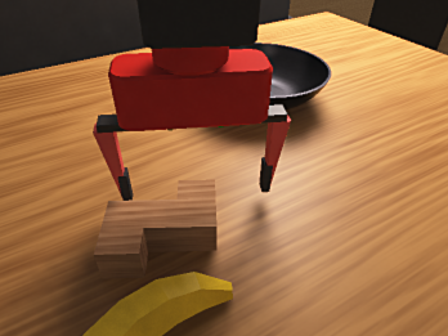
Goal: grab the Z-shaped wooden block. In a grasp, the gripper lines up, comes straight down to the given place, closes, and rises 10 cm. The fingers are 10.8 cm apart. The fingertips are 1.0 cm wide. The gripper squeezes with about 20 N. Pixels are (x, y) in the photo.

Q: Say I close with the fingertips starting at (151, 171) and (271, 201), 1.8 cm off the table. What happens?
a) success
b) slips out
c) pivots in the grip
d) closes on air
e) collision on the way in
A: b
